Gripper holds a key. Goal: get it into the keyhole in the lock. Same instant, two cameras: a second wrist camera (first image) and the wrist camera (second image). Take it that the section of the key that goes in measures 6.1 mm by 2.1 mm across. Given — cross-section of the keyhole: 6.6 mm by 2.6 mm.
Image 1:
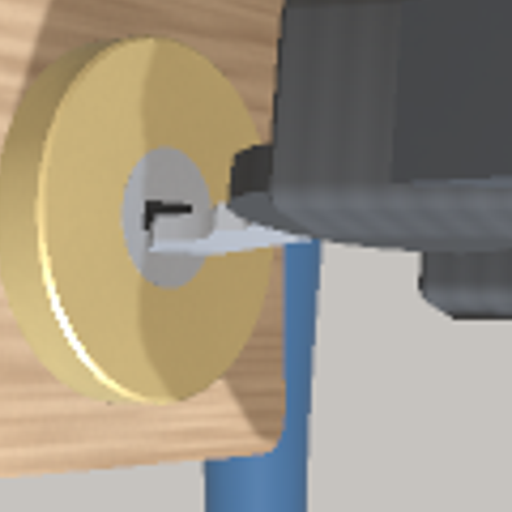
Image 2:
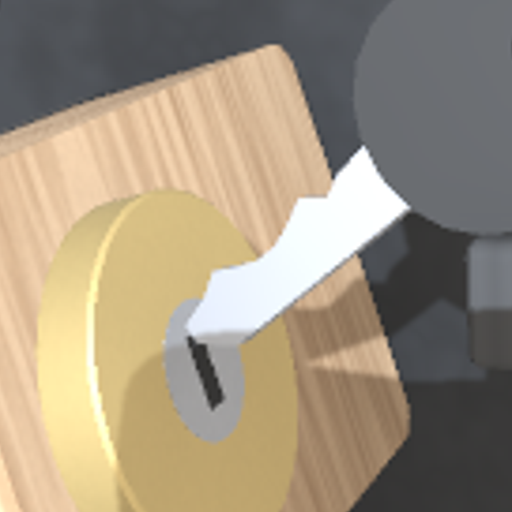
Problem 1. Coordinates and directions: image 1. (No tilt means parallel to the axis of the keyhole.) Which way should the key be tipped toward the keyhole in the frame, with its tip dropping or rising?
rising

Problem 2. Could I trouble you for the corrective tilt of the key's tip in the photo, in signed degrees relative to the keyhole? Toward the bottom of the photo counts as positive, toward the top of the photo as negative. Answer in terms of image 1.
-4°

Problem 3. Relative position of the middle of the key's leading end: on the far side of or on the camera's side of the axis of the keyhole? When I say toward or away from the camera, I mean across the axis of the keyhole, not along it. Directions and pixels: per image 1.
camera's side

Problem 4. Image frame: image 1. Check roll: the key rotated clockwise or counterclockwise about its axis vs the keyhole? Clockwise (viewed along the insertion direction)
clockwise

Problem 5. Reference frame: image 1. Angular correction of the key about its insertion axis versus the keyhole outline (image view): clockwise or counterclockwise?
counterclockwise

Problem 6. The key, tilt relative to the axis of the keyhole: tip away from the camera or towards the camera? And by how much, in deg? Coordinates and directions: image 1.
away, 22°

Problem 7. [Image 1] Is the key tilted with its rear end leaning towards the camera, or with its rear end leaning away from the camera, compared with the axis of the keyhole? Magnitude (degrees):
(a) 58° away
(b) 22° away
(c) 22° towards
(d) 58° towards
c
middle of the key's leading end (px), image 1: [157, 239]
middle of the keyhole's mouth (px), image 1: [168, 217]
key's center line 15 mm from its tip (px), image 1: [249, 223]
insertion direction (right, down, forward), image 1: [-0.77, 0.09, 0.63]
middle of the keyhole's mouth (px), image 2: [205, 369]
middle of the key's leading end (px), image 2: [198, 332]
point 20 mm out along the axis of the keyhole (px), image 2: [418, 324]
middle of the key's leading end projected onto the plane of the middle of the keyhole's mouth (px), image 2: [179, 336]
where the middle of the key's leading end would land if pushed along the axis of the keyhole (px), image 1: [139, 240]

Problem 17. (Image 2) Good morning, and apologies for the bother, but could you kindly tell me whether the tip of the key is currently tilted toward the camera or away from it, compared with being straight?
Away

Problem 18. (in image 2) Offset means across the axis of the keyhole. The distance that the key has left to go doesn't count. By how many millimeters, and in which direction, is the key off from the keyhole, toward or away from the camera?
3 mm toward the camera
